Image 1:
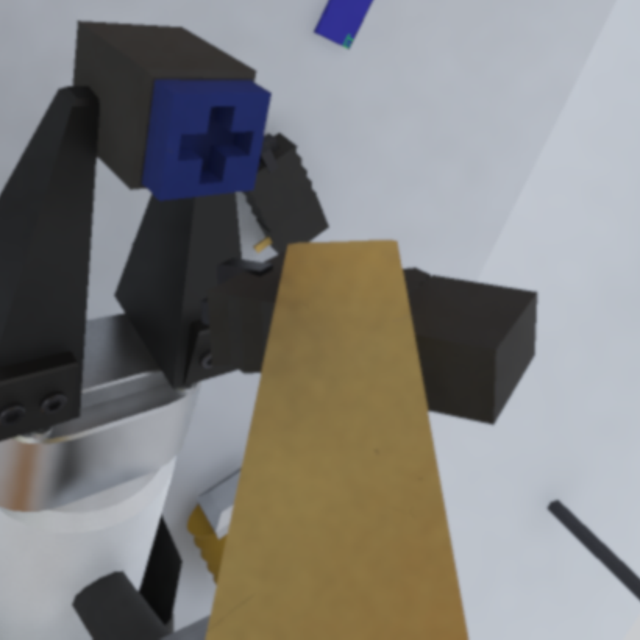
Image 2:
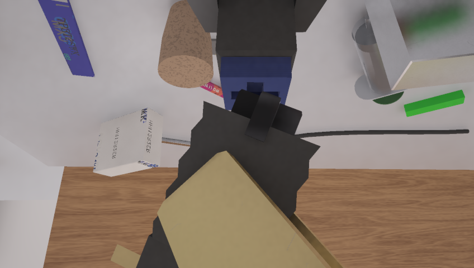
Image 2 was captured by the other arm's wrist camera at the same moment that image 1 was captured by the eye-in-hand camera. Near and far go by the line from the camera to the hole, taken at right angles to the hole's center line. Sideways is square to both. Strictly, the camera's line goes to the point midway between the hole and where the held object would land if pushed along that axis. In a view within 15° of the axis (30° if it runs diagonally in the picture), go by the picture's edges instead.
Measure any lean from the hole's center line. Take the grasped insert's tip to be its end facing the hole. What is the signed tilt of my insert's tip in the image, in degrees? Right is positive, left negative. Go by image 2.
22°

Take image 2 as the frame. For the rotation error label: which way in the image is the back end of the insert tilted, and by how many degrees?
Left, 22°

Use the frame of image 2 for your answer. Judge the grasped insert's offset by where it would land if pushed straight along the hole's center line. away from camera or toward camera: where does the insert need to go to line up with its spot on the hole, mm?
away from camera, 21 mm

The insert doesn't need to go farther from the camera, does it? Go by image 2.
Yes, it does.

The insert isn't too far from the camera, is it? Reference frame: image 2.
No, it isn't.

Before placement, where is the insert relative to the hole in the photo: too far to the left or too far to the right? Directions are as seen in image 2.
It's too far to the right.

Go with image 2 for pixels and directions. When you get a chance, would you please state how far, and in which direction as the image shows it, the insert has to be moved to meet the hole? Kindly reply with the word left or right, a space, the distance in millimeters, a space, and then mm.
left 4 mm

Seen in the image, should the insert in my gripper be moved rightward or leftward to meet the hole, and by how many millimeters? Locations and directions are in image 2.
Leftward, 4 mm

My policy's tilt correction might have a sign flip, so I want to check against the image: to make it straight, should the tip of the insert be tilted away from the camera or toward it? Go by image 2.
The tip should be tilted away from the camera.
